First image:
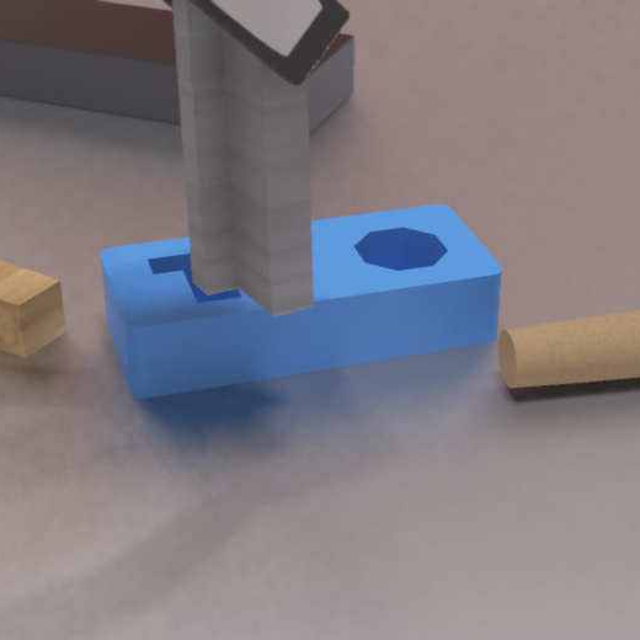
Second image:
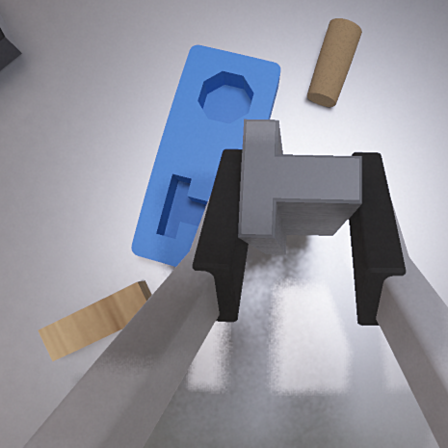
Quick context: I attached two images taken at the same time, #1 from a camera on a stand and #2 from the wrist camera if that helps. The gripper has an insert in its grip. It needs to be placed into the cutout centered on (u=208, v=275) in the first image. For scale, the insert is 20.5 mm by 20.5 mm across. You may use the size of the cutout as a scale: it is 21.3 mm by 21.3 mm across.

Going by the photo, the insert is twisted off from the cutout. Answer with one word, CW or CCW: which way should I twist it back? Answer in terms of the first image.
CW
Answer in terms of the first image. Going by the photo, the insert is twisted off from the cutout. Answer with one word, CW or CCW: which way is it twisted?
CCW
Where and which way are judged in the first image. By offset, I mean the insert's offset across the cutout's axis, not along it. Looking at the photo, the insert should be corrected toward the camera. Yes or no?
No
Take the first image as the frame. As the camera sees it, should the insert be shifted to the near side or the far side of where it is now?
the far side
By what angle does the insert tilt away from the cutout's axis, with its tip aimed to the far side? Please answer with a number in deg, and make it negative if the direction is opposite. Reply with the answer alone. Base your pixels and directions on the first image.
-5
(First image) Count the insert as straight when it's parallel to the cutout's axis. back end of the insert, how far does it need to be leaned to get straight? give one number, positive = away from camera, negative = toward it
-5°
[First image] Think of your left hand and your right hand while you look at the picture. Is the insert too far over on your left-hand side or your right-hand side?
It's too far over on the right-hand side.
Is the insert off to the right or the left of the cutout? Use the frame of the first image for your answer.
It's off to the right.
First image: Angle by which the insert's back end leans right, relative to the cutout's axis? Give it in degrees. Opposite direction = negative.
-1
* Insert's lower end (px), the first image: (267, 293)
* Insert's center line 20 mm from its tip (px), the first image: (262, 188)
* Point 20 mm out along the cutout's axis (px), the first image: (203, 186)
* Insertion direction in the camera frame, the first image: [-0.01, 0.85, 0.52]
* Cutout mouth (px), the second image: (193, 211)
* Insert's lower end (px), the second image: (300, 222)
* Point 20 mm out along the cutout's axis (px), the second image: (185, 204)
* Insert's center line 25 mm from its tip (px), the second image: (300, 212)
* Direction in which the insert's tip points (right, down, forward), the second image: [0.02, 0.22, 0.98]
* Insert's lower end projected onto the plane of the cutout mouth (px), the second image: (296, 225)
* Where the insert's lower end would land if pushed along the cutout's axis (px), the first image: (269, 358)
